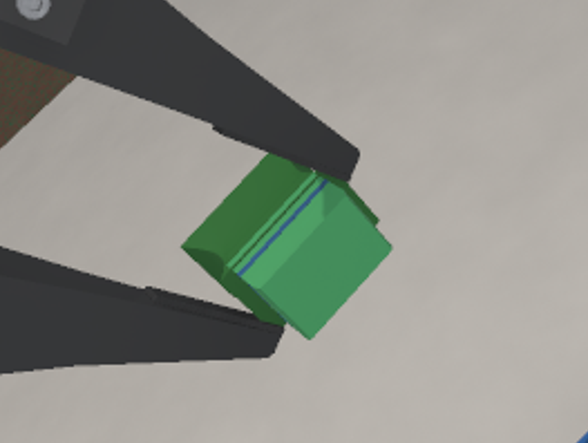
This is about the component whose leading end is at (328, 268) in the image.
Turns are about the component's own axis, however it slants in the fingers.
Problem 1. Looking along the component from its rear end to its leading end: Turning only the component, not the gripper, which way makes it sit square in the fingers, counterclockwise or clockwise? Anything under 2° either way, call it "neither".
Clockwise

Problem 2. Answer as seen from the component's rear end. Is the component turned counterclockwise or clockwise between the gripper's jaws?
Counterclockwise

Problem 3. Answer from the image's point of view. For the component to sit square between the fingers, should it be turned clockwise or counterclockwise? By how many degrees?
23° counterclockwise
